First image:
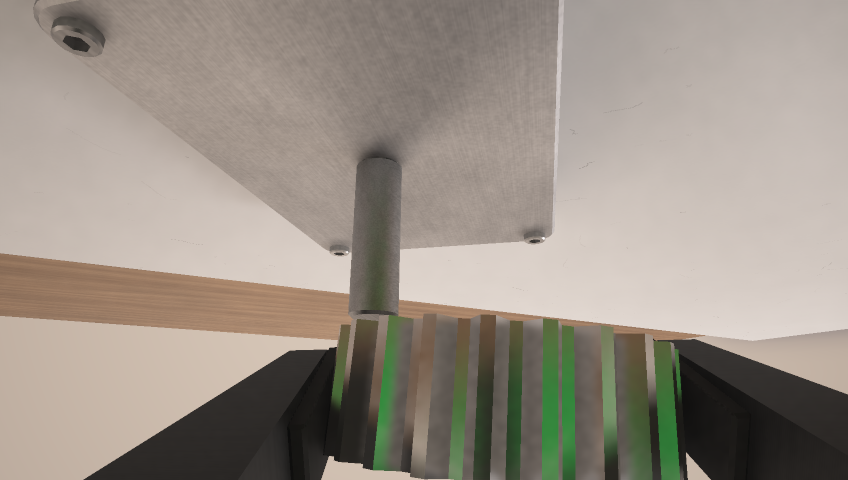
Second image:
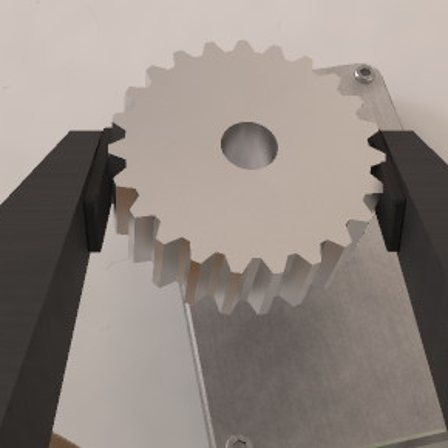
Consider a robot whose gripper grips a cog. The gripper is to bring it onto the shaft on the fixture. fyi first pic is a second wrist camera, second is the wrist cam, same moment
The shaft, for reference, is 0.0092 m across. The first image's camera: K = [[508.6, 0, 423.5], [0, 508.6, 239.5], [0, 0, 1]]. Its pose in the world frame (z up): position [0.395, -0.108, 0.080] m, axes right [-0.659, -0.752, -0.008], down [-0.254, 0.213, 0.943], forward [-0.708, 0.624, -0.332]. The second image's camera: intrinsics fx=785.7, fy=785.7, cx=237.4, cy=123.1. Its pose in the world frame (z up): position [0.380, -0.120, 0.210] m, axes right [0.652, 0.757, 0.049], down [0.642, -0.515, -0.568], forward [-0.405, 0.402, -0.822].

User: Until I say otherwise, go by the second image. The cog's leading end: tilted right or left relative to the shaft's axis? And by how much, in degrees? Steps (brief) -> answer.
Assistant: Leading end at (237, 194)
10 mm back along its center line: (243, 168)
If it were straight, that would be at (240, 169)
The difference has a component of 3.5 px right
At about 5.09 px/mm, that's 3.5 / 5.09 = 0.7 mm
Its tail end leans asin(0.7 / 10) = 4° that way, so its leading end points left
So: 4° left
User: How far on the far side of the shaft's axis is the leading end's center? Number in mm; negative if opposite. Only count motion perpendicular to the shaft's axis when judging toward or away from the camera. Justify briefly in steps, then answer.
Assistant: The second image: leading end at (237, 194), shaft at (335, 176)
The first image: leading end at (499, 344), shaft at (373, 318)
Let g be the gap along the axis, d the offset away from the second image's camera, and s the offset to the right in the second image
s ≈ -19.6 mm
In the second image it looks -9.4 mm out along the axis: 0.53 g + 0.84 d + 0.09 s = -9.4
In the first image it looks 3.7 mm out along the axis: 0.98 g + 0.18 d - 0.02 s = 3.7
Solving: g = 5.7 mm, d = -12.7 mm
So: -12.7
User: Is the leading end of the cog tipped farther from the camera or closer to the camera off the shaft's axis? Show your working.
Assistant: Leading end at (237, 194)
10 mm back along its center line: (243, 168)
If it were straight, that would be at (240, 169)
The difference has a component of 1.4 px farther from the camera
At about 4.36 px/mm, that's 1.4 / 4.36 = 0.3 mm
Its tail end leans asin(0.3 / 10) = 2° that way, so its leading end points closer to the camera
So: Closer
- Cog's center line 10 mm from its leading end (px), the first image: (497, 408)
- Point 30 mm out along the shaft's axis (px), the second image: (359, 94)
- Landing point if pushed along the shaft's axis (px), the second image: (236, 207)
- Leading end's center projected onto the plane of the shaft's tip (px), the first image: (498, 309)
